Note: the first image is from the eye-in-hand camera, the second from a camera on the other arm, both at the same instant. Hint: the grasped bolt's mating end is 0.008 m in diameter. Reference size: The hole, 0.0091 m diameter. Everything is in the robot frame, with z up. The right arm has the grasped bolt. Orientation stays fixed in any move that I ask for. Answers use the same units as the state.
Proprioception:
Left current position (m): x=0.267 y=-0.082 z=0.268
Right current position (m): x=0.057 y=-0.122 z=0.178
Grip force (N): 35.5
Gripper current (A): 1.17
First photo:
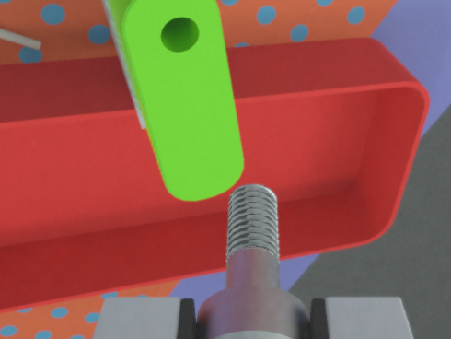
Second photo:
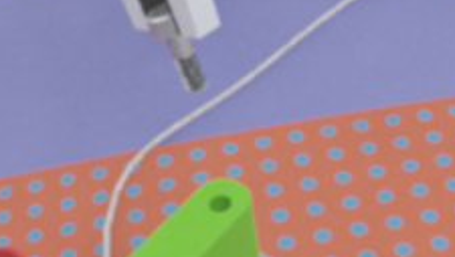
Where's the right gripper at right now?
x=0.057 y=-0.122 z=0.178

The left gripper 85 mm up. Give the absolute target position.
x=0.267 y=-0.082 z=0.353
